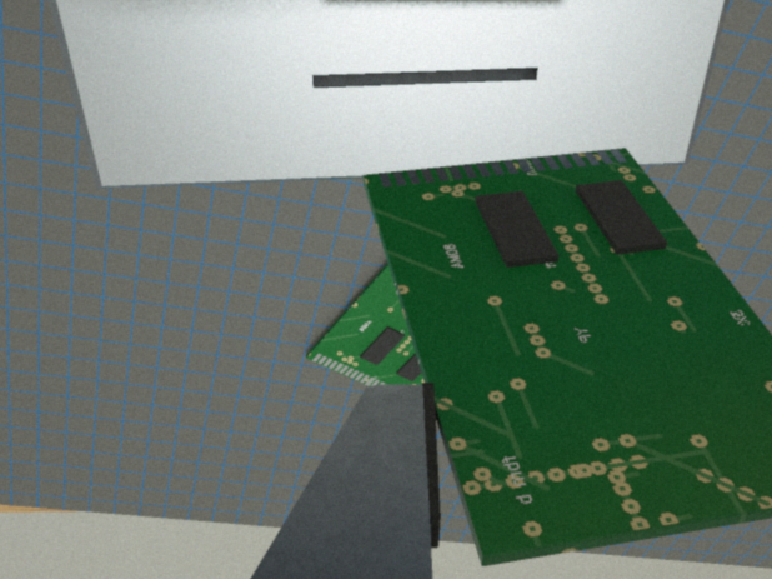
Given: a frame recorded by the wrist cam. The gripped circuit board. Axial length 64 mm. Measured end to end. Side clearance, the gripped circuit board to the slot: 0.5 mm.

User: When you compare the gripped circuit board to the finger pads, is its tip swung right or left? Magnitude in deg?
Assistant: left, 11°
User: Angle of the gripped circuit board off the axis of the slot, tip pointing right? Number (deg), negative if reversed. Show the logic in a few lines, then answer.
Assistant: Tip at (496, 164)
50 mm back along its center line: (633, 417)
If it were straight, that would be at (577, 433)
The difference has a component of 58.3 px right
At about 10.05 px/mm, that's 58.3 / 10.05 = 5.8 mm
Its back end leans asin(5.8 / 50) = 7° that way, so its tip points left
So: -7
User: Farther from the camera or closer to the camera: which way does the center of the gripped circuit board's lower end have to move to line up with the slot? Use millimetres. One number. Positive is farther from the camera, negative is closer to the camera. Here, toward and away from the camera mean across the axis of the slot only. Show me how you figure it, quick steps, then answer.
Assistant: Tip at (496, 164), slot at (425, 77)
Gap along the axis ≈ 35.4 mm
Pushed straight in, it lands at (462, 53)
Its miss has a component of 12.8 px closer to the camera
Scale that way ≈ 5.19 px/mm
Offset = 12.8 / 5.19 = 2.5 mm
So: 2.5
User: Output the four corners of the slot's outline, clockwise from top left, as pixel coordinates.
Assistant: (311, 74), (538, 66), (536, 80), (312, 88)
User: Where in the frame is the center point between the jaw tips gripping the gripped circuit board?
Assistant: (633, 397)
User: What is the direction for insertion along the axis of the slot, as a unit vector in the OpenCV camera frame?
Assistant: [-0.07, -0.64, 0.76]
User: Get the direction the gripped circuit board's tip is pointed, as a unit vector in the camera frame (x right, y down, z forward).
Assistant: [-0.19, -0.61, 0.77]
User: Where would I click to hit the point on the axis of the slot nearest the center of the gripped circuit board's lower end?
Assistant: (451, 191)
